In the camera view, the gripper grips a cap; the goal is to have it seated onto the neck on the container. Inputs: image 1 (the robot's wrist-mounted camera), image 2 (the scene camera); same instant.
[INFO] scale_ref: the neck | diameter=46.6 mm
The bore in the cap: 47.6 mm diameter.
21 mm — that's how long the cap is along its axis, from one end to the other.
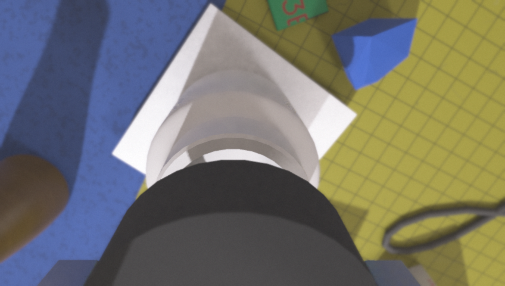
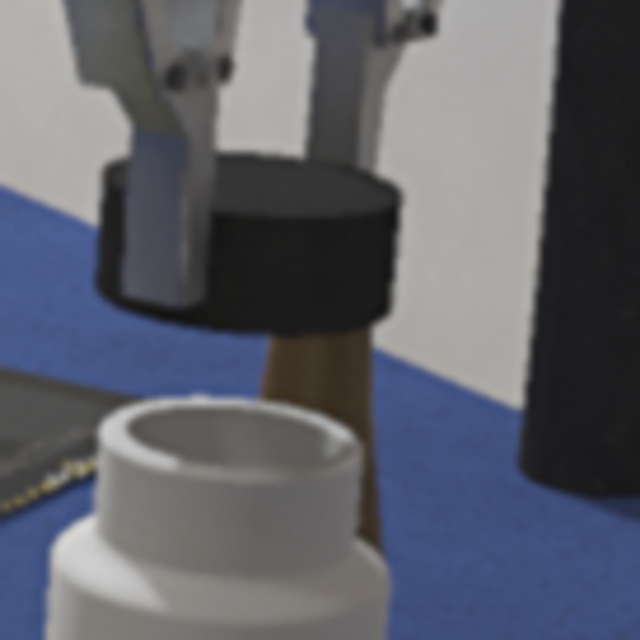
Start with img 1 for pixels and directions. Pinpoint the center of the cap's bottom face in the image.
(232, 270)
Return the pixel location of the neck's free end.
(233, 212)
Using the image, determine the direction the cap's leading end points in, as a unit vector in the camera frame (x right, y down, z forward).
[-0.04, -0.32, 0.95]
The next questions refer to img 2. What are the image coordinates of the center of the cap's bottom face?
(243, 297)
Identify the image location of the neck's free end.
(232, 435)
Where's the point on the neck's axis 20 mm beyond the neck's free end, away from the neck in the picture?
(241, 325)
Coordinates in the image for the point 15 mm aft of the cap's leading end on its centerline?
(249, 213)
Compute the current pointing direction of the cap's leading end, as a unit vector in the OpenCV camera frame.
[-0.08, 0.97, 0.25]
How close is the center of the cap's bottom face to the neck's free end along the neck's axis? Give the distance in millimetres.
25 mm
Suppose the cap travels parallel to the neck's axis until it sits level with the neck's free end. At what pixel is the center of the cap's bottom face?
(232, 435)
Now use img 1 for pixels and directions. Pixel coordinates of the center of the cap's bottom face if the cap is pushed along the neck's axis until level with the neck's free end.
(233, 212)
